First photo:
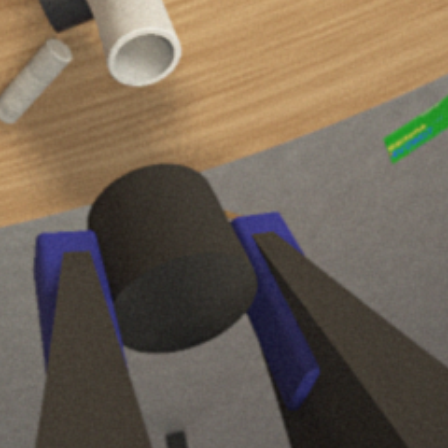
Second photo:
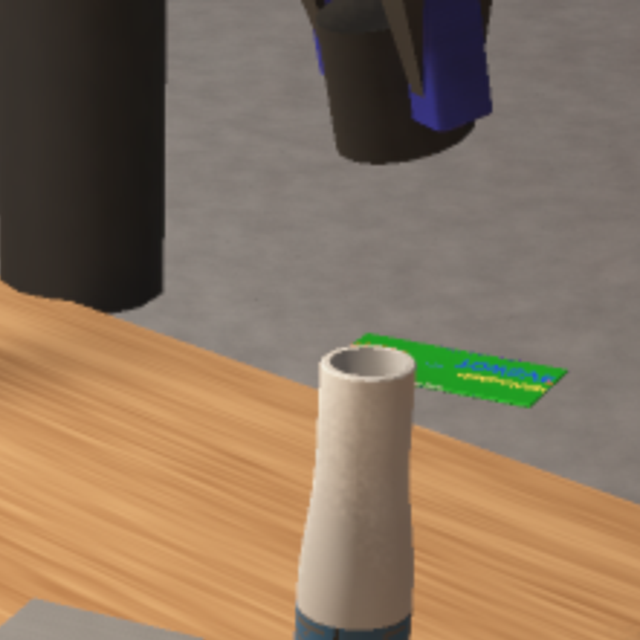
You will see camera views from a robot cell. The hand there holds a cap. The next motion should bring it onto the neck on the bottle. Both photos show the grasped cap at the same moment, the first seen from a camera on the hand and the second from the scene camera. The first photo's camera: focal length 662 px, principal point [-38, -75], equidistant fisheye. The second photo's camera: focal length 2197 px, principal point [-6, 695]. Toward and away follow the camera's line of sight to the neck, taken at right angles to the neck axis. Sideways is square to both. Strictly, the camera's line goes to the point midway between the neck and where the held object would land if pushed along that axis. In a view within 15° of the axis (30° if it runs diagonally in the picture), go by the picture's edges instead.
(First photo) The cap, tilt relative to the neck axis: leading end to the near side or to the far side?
Far side

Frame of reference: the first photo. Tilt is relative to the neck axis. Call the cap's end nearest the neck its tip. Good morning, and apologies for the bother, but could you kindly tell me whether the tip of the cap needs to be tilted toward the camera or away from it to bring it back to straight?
Toward

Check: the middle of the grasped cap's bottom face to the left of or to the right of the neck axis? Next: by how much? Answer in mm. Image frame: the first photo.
8 mm left

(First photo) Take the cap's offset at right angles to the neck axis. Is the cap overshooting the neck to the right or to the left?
left

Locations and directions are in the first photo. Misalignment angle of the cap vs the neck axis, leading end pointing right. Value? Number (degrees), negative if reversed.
-4.8

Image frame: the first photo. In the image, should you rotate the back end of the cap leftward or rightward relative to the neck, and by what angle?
Leftward, 4.8°

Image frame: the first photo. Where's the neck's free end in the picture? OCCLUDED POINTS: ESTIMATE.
[144, 58]

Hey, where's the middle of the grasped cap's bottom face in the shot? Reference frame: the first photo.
[151, 214]

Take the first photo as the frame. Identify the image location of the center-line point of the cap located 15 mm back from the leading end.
[171, 271]

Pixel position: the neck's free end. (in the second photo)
[368, 362]

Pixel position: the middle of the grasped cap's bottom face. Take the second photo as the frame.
[405, 135]

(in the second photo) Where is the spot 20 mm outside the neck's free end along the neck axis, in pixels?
[374, 259]

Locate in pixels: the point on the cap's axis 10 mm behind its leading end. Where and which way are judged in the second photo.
[397, 80]

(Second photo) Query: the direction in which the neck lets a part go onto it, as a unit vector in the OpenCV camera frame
[0.03, 0.87, 0.50]

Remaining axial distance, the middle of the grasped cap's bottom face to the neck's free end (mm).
45 mm

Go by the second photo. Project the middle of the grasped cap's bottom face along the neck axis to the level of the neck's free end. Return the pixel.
[389, 376]

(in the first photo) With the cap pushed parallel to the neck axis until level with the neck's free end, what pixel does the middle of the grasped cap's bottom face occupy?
[111, 59]
